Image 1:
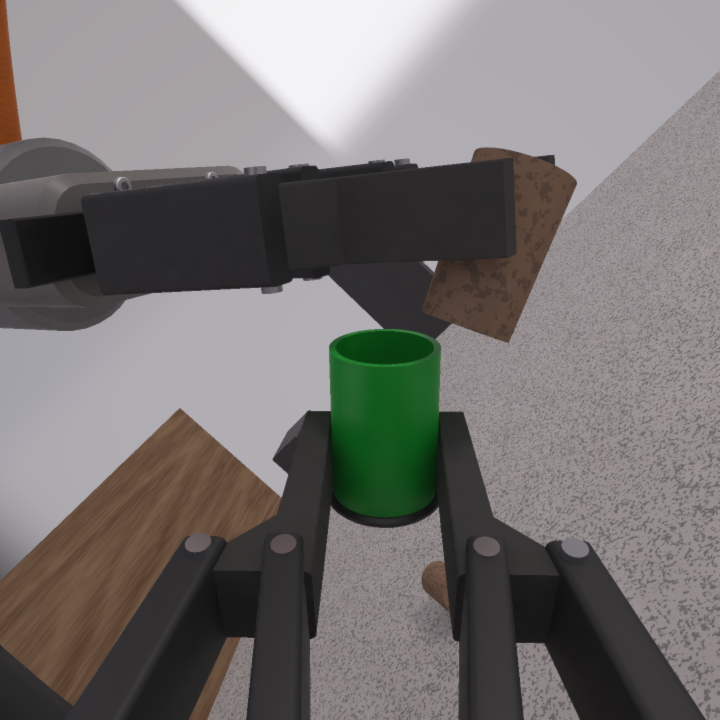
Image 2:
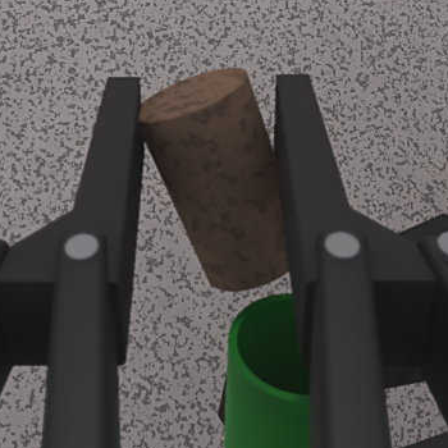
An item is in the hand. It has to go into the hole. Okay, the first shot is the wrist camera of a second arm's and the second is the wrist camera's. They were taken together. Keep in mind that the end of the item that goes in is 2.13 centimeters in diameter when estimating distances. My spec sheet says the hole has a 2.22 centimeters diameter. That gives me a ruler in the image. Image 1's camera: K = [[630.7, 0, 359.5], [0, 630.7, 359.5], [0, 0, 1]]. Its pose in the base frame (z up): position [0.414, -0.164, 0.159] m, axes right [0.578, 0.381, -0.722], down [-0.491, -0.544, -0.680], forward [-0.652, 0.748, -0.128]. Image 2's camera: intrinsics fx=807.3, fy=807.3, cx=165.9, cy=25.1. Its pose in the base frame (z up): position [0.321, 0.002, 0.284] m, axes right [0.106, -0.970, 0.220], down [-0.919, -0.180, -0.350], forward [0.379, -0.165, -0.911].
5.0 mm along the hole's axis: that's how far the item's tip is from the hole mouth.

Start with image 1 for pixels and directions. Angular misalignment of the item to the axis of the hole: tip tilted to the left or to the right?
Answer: Left

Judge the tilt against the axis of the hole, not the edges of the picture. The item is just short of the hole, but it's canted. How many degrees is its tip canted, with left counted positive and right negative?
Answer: +19°

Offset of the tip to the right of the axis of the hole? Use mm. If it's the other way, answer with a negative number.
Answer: 17.5

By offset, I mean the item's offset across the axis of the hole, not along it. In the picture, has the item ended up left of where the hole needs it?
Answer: No

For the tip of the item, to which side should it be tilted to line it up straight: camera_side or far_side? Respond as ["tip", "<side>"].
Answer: ["tip", "far_side"]

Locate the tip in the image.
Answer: (464, 327)

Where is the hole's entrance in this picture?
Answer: (384, 346)

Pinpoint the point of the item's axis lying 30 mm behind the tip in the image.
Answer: (514, 194)

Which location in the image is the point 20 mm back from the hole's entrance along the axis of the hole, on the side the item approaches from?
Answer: (384, 258)

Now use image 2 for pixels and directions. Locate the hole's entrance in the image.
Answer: (299, 343)

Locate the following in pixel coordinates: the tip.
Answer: (255, 259)

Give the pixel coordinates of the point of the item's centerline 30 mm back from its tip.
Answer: (200, 121)

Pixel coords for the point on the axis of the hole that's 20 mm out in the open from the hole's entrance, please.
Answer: (306, 253)

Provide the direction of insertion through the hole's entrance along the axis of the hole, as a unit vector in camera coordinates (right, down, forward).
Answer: [0.00, 0.91, 0.41]

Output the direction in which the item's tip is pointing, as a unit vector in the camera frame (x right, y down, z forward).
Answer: [0.36, 0.91, 0.18]

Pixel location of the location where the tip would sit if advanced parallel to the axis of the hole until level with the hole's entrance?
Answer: (254, 279)

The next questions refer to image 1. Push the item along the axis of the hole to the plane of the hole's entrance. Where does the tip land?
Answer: (463, 348)

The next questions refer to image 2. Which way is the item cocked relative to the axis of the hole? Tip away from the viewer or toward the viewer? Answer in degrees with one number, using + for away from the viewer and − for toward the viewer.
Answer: -9

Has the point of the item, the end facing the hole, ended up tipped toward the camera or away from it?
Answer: Toward the camera
